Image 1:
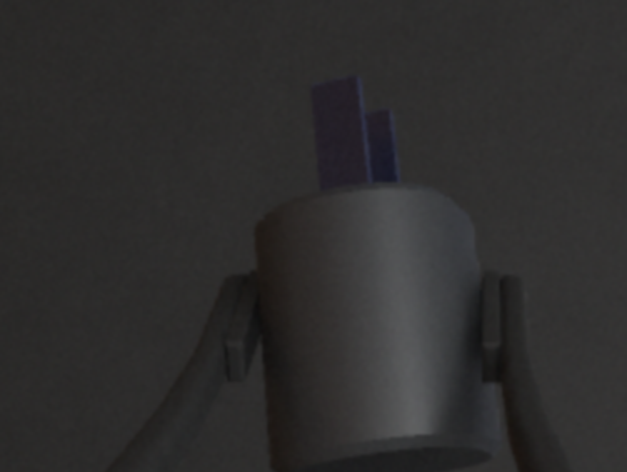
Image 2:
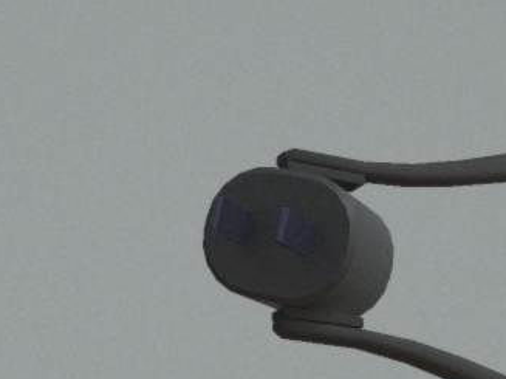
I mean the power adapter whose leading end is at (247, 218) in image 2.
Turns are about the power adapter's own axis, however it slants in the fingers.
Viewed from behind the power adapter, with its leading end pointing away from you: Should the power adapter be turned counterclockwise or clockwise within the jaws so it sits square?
Clockwise

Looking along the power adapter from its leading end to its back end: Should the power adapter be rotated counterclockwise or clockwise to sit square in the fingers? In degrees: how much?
14° counterclockwise

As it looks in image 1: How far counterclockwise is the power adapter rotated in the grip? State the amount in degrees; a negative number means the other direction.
14

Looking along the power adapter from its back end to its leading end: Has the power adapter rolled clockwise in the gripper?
No

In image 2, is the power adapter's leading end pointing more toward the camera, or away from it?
Toward
